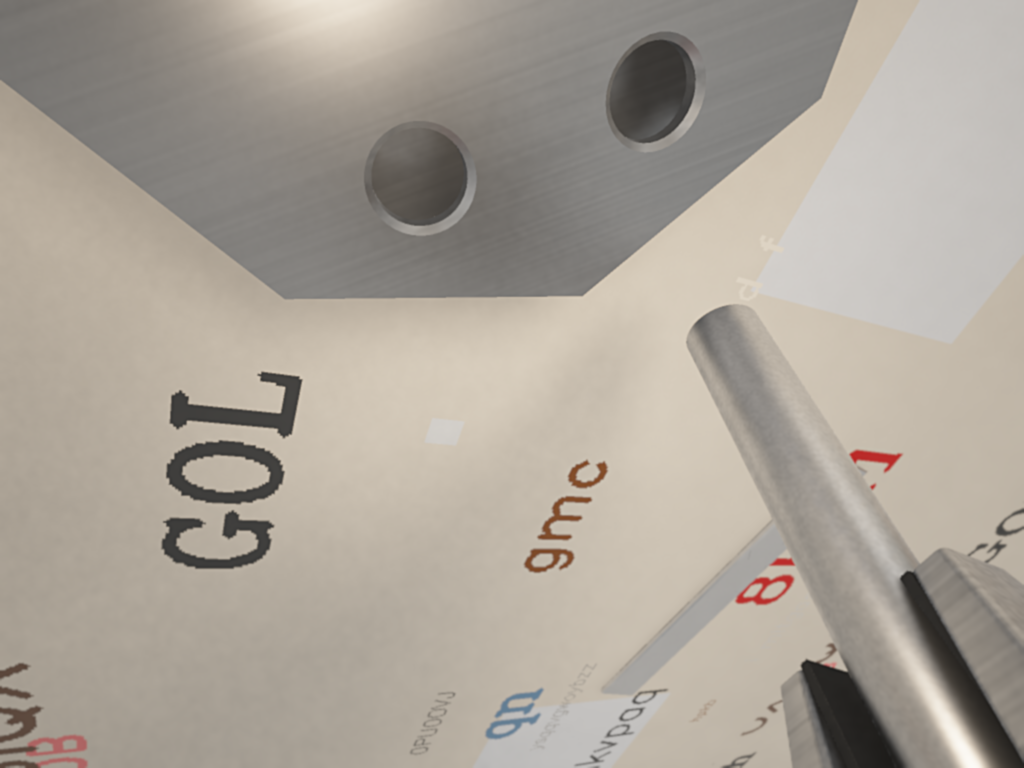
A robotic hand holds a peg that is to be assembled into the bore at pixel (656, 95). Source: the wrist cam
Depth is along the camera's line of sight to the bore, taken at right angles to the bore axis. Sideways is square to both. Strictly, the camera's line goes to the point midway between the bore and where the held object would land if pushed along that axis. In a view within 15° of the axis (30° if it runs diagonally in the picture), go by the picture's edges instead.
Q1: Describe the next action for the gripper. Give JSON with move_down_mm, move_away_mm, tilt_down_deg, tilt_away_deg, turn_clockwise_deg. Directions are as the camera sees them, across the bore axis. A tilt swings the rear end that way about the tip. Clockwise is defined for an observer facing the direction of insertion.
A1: {"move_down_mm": -26.5, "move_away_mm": -36.0, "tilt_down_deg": -14, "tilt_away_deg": 0, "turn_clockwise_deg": 0}

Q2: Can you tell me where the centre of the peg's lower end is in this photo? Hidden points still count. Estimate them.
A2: (722, 332)

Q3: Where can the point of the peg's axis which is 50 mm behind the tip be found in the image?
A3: (858, 572)

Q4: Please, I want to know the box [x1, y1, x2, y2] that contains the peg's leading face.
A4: [686, 304, 758, 359]

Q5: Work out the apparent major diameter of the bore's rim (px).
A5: 108 px

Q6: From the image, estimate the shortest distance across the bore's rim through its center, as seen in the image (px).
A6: 82 px

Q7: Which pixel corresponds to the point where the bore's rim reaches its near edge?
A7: (622, 67)

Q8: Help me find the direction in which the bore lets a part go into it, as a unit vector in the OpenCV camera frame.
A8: [-0.27, -0.56, 0.78]

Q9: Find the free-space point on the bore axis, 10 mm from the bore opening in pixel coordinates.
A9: (687, 106)

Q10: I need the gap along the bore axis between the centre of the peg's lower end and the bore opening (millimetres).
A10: 9.4 mm

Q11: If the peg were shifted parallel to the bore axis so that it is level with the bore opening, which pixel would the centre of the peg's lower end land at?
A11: (697, 310)

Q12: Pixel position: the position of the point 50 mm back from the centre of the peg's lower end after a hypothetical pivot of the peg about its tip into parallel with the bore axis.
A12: (936, 521)
